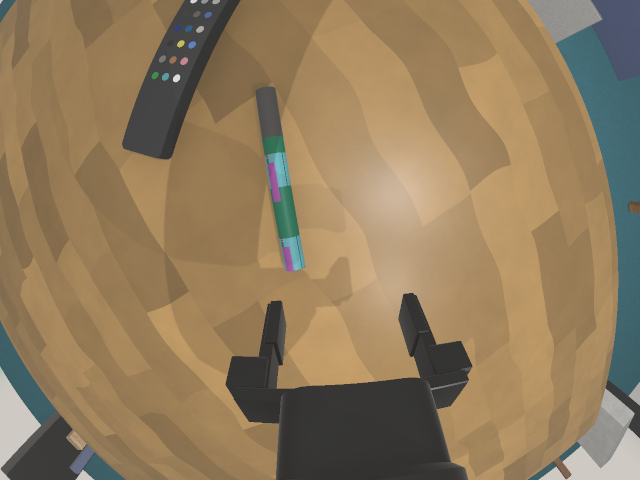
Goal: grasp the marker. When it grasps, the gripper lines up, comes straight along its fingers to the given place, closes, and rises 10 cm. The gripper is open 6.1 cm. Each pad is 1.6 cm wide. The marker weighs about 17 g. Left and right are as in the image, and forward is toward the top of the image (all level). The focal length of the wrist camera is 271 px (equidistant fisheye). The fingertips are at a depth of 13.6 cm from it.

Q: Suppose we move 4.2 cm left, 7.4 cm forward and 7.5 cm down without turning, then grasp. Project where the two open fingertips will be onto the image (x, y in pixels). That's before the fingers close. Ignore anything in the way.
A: (239, 177) and (319, 171)

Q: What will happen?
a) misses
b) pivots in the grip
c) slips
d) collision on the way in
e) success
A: e
